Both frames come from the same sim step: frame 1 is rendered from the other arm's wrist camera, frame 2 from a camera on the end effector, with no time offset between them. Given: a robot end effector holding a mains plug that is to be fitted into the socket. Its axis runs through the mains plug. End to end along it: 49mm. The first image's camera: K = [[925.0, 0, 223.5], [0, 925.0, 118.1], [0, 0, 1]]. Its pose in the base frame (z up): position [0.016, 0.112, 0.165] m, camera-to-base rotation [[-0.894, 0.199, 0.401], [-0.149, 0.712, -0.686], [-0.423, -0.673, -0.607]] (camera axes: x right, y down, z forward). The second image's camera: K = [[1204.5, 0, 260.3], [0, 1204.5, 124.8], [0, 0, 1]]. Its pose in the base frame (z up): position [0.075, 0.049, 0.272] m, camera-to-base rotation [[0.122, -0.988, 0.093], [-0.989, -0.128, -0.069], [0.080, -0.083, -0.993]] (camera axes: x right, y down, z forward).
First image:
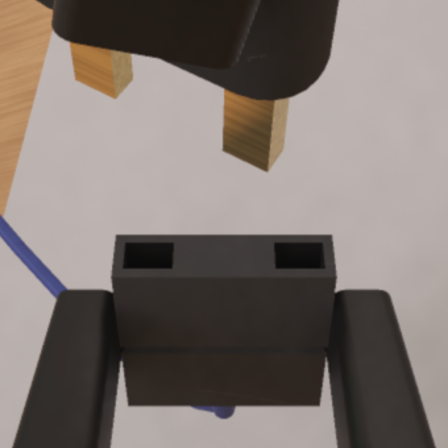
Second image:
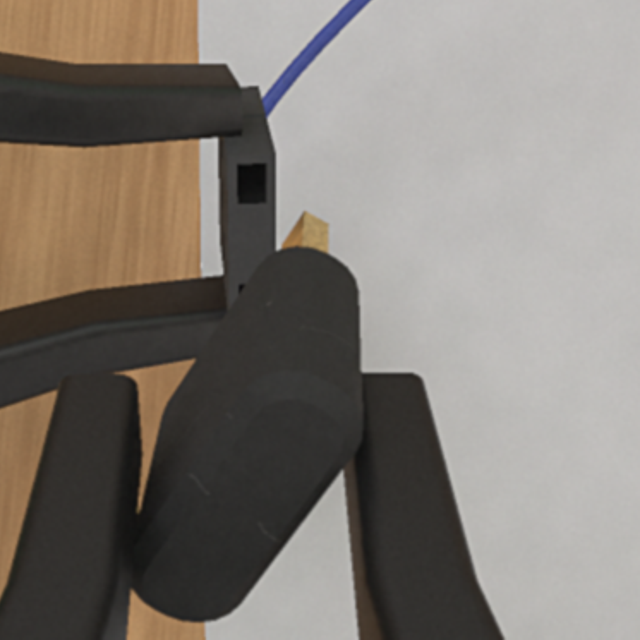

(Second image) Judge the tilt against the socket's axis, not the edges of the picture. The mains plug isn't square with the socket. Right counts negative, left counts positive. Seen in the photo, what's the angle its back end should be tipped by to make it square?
-8.5°
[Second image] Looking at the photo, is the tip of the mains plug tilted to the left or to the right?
To the right.
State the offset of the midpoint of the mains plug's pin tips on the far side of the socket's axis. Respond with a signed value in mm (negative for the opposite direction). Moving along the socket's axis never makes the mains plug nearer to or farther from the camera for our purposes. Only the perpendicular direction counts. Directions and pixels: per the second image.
-5.9
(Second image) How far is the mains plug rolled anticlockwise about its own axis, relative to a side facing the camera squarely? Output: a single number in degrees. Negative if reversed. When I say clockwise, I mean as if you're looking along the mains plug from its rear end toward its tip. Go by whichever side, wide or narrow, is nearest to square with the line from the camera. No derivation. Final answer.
-24.2
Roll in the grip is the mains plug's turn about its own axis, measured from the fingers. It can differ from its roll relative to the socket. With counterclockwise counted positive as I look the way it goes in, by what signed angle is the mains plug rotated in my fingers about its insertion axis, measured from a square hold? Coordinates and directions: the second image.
-29.9°
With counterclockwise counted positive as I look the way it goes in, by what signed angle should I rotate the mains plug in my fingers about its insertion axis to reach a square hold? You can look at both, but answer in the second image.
29.9°
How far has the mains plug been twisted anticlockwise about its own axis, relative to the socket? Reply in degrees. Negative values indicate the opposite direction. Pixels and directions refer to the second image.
-30.4
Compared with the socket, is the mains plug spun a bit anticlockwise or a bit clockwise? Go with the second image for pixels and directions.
clockwise
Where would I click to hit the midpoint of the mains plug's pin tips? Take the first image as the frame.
(176, 116)
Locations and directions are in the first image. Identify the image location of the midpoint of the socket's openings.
(224, 255)
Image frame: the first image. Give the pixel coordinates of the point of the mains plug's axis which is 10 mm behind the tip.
(174, 62)
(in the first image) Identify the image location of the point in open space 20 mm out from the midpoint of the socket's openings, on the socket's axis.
(224, 158)
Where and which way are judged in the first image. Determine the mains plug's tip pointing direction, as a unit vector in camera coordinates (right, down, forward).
[-0.02, 0.63, 0.78]
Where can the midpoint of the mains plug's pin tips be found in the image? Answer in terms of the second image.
(266, 290)
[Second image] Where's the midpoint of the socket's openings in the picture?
(252, 244)
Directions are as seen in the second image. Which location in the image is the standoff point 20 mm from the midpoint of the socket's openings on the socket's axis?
(262, 302)
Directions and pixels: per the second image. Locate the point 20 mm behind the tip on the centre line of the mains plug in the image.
(256, 367)
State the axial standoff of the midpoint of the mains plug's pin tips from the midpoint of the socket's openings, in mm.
27.5
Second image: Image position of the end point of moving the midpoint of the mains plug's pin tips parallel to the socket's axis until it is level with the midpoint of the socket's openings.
(251, 211)
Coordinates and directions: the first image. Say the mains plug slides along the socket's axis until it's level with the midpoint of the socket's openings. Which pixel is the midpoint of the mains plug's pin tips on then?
(183, 255)
